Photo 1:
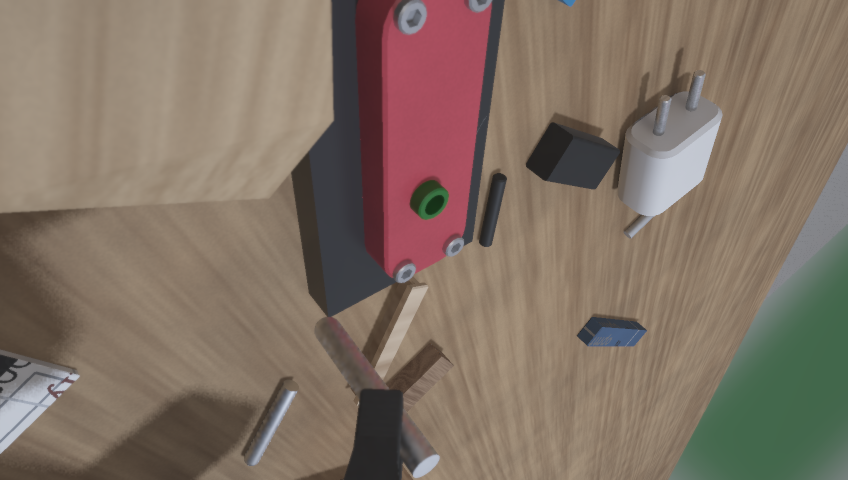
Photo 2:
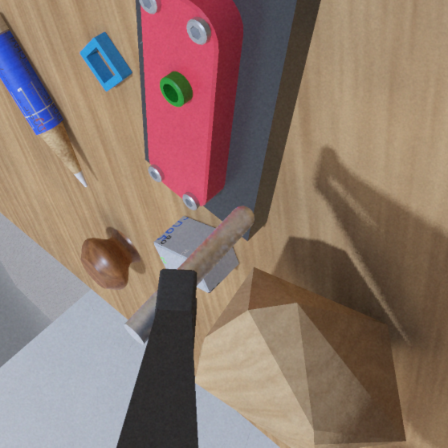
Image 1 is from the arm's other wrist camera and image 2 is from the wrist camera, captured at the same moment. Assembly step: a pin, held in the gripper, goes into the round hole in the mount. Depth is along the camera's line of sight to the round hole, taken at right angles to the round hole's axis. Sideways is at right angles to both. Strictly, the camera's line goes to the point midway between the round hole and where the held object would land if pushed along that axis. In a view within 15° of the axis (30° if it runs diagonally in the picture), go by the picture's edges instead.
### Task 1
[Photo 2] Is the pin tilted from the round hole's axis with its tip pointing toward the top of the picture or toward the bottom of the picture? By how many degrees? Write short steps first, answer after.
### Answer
Tip at (249, 210)
30 mm back along its center line: (162, 303)
If it were straight, that would be at (158, 297)
The difference has a component of 8.0 px toward the bottom of the picture
At about 4.78 px/mm, that's 8.0 / 4.78 = 1.7 mm
Its rear end leans asin(1.7 / 30) = 3° that way, so its tip points toward the top of the picture
Answer: 3° up

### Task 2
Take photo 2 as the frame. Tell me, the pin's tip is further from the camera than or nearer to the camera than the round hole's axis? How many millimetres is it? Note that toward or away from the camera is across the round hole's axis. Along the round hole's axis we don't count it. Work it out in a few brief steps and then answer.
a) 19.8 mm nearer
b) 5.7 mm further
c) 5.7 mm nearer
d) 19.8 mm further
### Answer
Photo 2: tip at (249, 210), round hole at (170, 93)
Photo 1: tip at (321, 321), round hole at (434, 205)
Let g be the gap along the axis, d the offset away from photo 2's camera, and s the offset downward in photo 2
s ≈ 36.3 mm
In photo 2 it looks 0.5 mm out along the axis: 0.86 g + 0.5 d - 0.07 s = 0.5
In photo 1 it looks 34.0 mm across the axis (down is positive): -0.89 d + 0.45 s = 34.0
Solving: g = 15.1 mm, d = -19.8 mm
Answer: a
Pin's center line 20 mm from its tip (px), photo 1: (371, 389)
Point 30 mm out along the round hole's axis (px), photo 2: (86, 151)
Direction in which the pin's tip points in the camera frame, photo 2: [0.64, -0.59, 0.50]
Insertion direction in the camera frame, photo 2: [0.67, -0.54, 0.51]
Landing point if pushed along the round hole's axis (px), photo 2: (287, 174)
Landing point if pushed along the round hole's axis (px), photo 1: (287, 277)

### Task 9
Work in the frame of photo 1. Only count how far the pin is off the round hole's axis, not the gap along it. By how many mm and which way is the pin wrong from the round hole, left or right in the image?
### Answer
37.0 mm left

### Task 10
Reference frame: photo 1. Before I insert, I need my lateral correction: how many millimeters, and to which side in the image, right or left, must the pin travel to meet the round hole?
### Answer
37.0 mm, right
